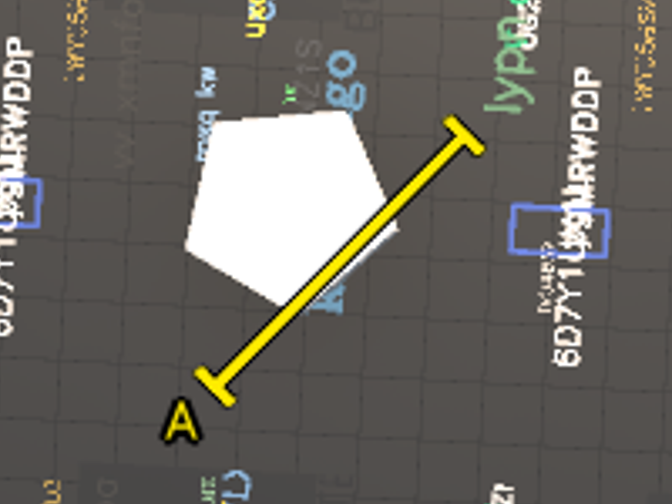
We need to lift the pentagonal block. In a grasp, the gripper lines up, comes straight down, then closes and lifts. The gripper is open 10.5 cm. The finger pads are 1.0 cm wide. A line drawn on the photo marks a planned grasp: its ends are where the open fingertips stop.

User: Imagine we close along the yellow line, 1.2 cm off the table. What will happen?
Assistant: It's held firmly, and lifts cleanly.
